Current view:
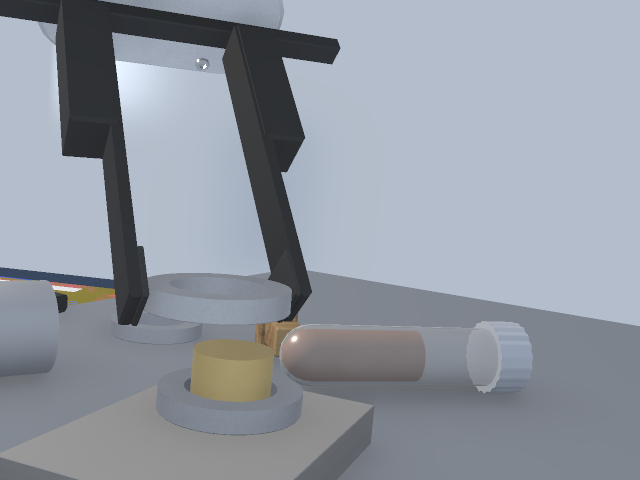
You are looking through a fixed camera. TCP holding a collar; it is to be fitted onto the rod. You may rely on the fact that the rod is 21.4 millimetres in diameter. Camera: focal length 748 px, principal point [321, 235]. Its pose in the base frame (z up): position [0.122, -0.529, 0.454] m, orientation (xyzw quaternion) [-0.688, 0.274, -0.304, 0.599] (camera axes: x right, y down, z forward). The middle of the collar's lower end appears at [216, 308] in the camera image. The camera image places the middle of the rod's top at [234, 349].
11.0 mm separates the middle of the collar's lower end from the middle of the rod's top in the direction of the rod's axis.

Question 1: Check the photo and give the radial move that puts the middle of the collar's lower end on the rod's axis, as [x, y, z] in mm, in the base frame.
[5.3, -2.3, 0.0]

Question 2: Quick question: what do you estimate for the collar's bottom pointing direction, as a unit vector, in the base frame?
[0.01, -0.01, -1.00]

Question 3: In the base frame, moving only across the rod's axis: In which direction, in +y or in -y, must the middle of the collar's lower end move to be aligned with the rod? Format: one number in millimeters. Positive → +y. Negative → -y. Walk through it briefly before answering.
Move right ≈ 5.5 mm, along [0.74, -0.67, 0.00]
Move away from the camera ≈ 1.8 mm, along [0.67, 0.74, 0.00]
y: 5.5 × -0.67 + 1.8 × 0.74 = -2.4 mm
Answer: -2.4

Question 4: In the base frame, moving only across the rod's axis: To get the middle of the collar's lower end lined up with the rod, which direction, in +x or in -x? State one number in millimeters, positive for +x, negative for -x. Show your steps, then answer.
Move right ≈ 5.5 mm, along [0.74, -0.67, 0.00]
Move away from the camera ≈ 1.8 mm, along [0.67, 0.74, 0.00]
x: 5.5 × 0.74 + 1.8 × 0.67 = 5.3 mm
Answer: 5.3

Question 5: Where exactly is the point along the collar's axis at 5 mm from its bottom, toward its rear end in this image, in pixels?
[217, 289]

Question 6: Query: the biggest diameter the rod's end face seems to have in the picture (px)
80 px

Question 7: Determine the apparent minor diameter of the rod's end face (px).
21 px

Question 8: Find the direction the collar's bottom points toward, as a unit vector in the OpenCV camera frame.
[-0.08, 0.99, 0.10]

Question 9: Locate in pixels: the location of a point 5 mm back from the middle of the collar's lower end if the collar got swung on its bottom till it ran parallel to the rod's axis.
[217, 289]

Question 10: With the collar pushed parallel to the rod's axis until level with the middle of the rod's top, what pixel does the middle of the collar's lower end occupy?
[213, 349]

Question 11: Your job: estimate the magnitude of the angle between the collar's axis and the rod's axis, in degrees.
1°
